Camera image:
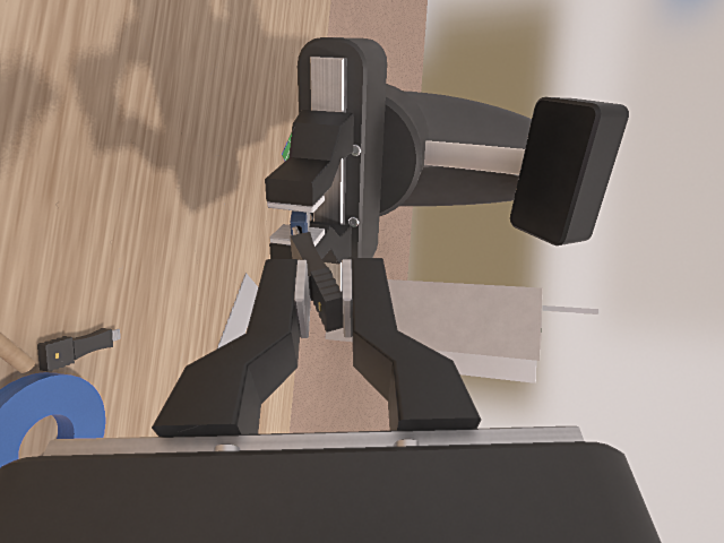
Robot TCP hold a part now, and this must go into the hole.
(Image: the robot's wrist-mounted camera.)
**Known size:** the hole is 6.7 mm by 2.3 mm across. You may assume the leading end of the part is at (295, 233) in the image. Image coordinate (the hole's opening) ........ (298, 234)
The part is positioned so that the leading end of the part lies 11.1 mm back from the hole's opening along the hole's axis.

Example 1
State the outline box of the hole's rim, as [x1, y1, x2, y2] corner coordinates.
[294, 226, 302, 242]
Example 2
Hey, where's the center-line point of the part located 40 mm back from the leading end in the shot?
(334, 314)
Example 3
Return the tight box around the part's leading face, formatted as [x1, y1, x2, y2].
[292, 226, 298, 241]
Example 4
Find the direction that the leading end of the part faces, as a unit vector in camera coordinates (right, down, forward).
[-0.37, -0.59, 0.72]
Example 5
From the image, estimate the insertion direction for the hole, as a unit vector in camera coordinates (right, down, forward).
[-0.05, -0.56, 0.83]
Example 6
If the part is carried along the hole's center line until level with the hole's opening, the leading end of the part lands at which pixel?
(297, 218)
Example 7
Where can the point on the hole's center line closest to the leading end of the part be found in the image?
(296, 250)
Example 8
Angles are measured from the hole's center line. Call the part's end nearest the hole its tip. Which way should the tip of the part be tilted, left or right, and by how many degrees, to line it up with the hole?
Right, 19 degrees
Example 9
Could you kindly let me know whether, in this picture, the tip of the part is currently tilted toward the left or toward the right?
The tip is tilted toward the left.
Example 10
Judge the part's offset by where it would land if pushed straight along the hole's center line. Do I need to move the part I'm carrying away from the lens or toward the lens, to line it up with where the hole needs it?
I need to move it away from the lens.
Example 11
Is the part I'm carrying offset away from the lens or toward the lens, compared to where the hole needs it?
It's offset toward the lens.
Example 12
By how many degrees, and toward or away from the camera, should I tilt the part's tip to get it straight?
2 degrees, away from the camera.
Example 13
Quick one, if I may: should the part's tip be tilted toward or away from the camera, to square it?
Away
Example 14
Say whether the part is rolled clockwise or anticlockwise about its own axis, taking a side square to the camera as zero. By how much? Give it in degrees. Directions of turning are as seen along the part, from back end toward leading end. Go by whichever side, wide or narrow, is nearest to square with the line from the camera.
Clockwise, 17°
